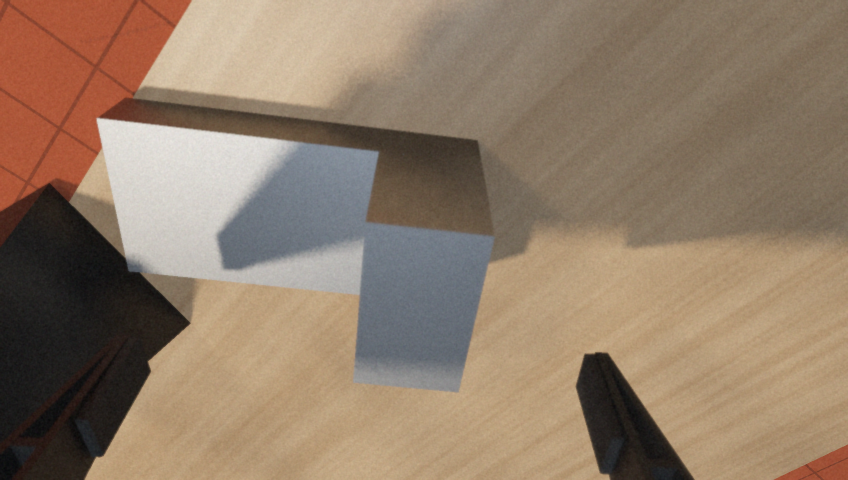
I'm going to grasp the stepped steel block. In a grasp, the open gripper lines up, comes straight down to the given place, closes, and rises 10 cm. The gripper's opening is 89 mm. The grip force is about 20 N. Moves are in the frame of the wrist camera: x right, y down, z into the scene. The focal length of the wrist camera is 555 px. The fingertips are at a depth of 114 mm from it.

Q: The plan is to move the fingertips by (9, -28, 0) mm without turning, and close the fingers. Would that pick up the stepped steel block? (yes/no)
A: yes
